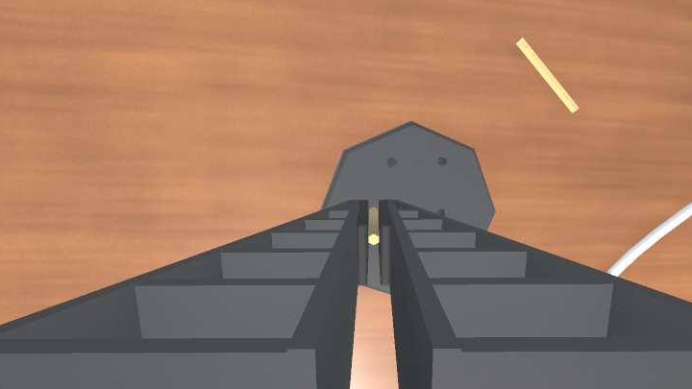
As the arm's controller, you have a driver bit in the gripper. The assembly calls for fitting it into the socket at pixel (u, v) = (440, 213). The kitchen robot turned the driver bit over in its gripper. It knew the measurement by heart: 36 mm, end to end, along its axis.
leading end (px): [373, 211]
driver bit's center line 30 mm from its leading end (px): [373, 233]
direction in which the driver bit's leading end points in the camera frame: [0.00, -0.22, 0.98]

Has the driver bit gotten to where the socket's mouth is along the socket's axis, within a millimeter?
no
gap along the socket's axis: 4.9 mm
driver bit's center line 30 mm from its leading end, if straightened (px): [392, 231]
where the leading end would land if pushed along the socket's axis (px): [371, 208]

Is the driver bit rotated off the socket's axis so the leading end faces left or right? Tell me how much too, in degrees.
right, 10°

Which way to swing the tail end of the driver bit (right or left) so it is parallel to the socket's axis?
right

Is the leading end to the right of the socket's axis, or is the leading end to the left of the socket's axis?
left

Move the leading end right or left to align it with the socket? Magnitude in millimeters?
right, 27.1 mm

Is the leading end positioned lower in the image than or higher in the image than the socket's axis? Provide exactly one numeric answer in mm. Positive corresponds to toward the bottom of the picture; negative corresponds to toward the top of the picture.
-2.6
